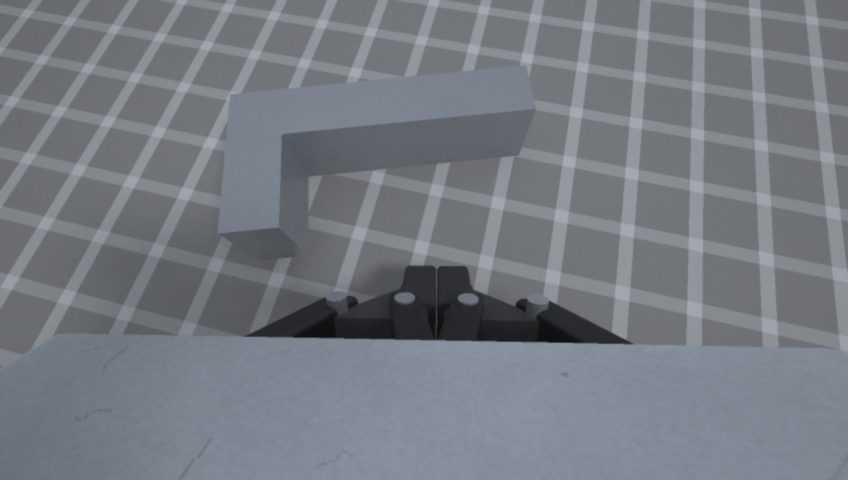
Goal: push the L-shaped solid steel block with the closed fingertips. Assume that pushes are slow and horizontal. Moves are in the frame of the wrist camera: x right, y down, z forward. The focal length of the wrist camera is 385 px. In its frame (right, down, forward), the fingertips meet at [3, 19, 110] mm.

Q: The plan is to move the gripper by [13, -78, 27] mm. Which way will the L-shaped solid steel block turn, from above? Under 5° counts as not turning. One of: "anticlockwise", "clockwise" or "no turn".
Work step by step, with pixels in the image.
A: The push goes from [436, 307] to [471, 74].
In the image, it goes mostly up.
The center of mass is at [358, 144]. Projected to the push's height, it's at [360, 151].
The push's line passes right of the center of mass.
Pushing up, right of the center of mass, turns it counterclockwise.
Answer: anticlockwise

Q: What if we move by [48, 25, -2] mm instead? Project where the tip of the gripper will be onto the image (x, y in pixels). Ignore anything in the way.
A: [609, 398]

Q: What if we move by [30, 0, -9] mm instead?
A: [551, 313]
